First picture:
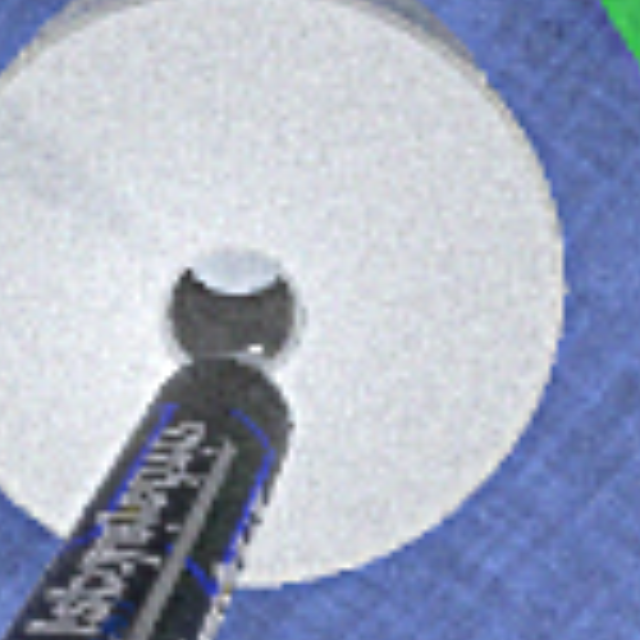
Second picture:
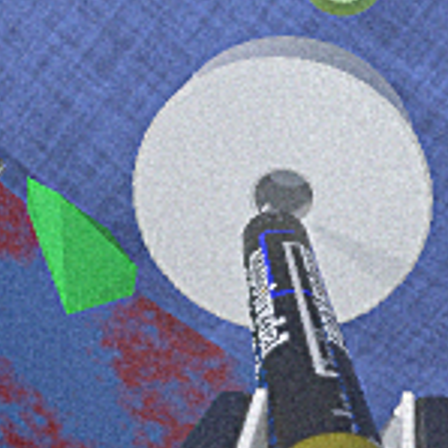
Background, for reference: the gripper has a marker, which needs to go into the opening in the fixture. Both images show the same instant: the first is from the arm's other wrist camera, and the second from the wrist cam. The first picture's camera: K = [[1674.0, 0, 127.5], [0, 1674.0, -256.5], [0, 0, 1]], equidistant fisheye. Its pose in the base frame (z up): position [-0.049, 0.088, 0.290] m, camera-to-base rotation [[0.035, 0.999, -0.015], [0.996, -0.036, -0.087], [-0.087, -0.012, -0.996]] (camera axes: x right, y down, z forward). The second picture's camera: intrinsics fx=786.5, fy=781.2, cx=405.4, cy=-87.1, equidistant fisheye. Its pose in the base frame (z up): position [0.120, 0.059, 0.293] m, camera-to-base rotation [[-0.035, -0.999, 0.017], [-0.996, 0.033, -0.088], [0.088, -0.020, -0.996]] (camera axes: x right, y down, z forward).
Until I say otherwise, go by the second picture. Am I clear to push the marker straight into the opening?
No. Tilt the marker's rear end 8 degrees to the left and 2 degrees further from the camera, pivoting on its leading end. Shift the marker 4 mm to the right. Then slide it straight in.
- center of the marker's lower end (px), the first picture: (256, 350)
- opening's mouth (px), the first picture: (231, 316)
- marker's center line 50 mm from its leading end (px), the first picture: (185, 495)
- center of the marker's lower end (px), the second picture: (267, 207)
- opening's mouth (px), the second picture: (283, 199)
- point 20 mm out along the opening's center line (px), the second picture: (279, 221)
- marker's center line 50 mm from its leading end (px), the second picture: (282, 273)
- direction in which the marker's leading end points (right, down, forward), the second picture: [-0.24, 0.03, 0.97]
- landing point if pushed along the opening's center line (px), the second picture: (270, 195)
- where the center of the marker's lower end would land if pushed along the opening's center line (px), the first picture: (257, 325)
